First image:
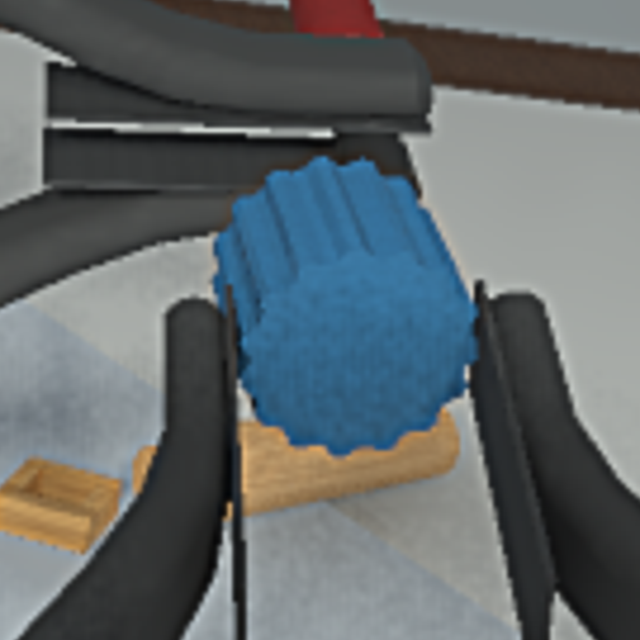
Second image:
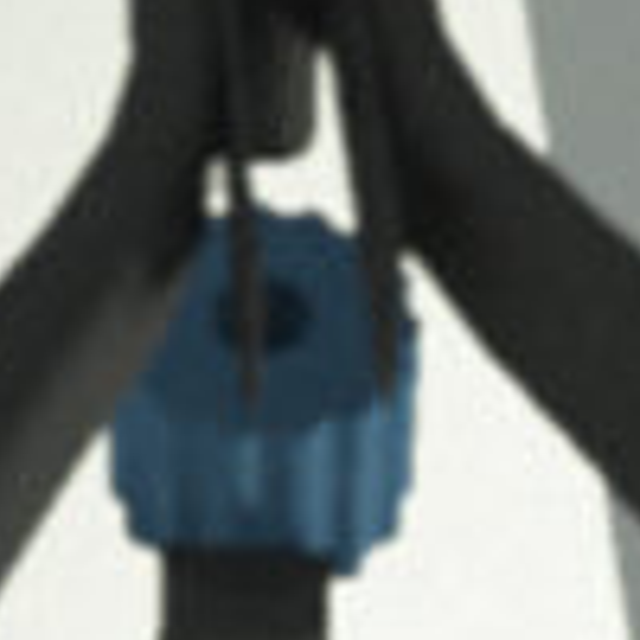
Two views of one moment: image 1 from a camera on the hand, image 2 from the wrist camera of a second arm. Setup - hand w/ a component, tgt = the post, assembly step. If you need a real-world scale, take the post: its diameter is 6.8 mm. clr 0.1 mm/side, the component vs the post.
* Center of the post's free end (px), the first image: [384, 202]
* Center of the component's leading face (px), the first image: [323, 258]
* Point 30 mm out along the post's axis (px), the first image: [433, 378]
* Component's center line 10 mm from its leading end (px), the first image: [345, 314]
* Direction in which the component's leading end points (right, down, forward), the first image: [-0.16, -0.51, 0.84]
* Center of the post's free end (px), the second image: [267, 134]
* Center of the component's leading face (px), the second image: [260, 314]
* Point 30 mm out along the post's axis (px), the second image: [257, 454]
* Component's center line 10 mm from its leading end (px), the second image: [260, 414]
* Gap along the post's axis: 10 mm
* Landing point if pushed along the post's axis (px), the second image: [264, 203]
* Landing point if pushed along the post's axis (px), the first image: [312, 206]
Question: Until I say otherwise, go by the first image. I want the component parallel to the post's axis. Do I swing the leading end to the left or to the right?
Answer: Right
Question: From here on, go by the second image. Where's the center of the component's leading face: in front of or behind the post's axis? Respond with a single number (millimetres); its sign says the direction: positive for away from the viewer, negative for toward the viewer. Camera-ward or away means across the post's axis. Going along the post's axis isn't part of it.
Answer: -7
